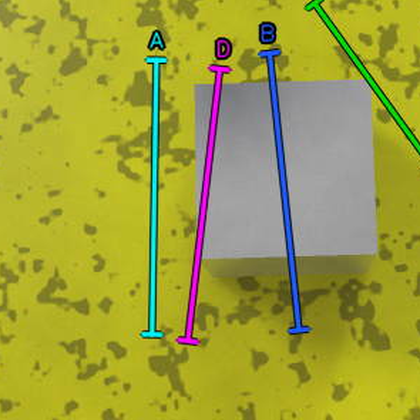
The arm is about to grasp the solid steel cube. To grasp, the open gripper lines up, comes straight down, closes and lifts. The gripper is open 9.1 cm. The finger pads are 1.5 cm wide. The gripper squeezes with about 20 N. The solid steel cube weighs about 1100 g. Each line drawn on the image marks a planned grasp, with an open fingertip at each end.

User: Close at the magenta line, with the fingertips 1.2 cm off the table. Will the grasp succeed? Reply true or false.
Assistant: false
